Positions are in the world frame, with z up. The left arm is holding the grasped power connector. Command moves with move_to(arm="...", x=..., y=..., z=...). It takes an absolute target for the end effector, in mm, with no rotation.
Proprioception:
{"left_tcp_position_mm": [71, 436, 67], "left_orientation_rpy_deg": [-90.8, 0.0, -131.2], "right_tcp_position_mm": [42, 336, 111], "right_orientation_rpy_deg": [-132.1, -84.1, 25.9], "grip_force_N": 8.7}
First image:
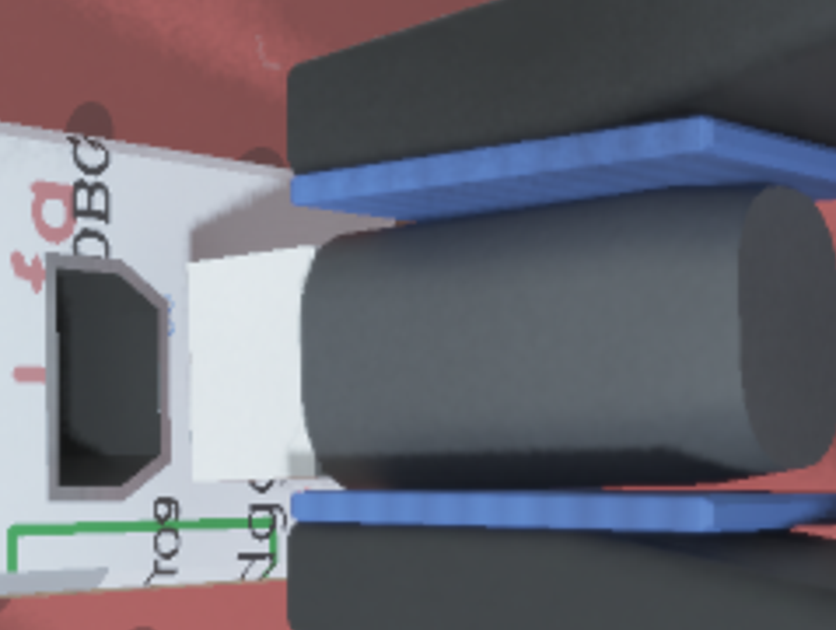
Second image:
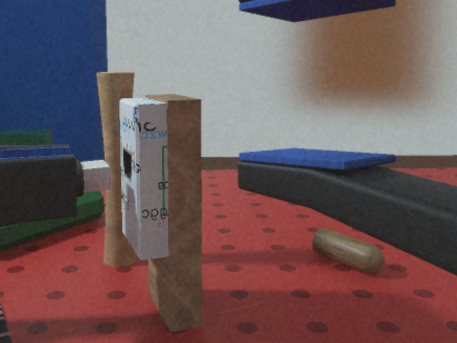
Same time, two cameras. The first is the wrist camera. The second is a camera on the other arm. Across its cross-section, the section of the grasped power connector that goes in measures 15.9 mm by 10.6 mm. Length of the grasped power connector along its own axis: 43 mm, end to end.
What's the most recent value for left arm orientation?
[-90.8, 0.0, -131.2]
